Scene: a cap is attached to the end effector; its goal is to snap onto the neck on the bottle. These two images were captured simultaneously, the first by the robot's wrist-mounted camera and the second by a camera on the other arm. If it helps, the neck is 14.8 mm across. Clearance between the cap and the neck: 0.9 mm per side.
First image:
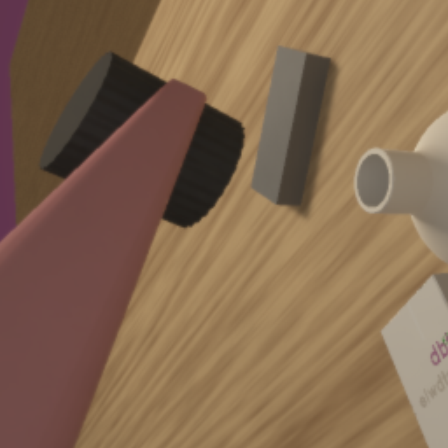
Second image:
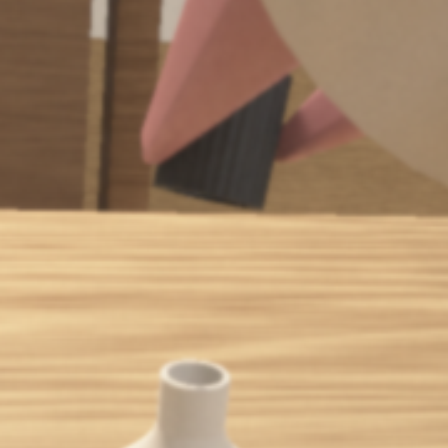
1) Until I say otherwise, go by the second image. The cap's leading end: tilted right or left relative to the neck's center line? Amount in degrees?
left, 7°

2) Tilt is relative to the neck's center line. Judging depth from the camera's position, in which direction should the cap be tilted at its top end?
Toward the camera's position

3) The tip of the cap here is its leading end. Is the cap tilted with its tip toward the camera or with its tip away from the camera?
It's tilted 21° with its tip toward the camera.
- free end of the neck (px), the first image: (372, 180)
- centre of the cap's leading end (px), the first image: (210, 172)
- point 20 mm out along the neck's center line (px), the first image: (293, 176)
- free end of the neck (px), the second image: (195, 374)
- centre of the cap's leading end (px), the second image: (207, 198)
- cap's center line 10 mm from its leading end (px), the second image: (219, 146)
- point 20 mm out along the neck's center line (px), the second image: (204, 282)
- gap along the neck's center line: 3.72 cm
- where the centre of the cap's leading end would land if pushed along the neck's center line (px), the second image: (191, 373)
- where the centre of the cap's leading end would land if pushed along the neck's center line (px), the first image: (370, 181)

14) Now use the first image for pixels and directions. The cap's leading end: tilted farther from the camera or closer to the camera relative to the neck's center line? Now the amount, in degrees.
closer, 2°
